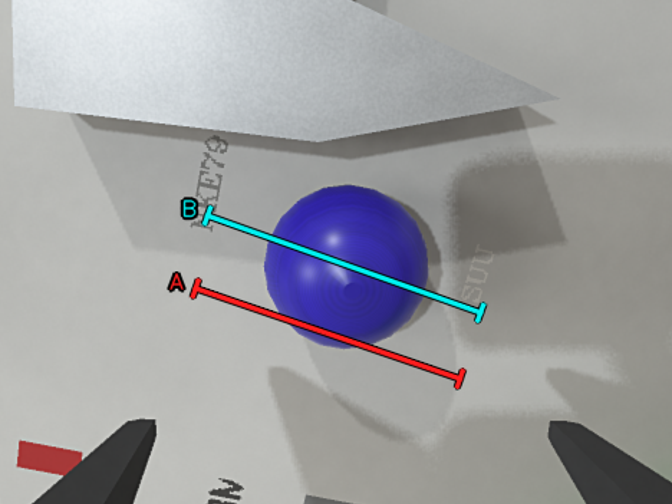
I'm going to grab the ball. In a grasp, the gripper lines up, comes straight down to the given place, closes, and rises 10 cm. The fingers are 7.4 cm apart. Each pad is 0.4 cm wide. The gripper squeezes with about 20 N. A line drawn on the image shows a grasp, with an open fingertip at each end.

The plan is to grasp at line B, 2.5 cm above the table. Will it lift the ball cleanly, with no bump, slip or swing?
Yes
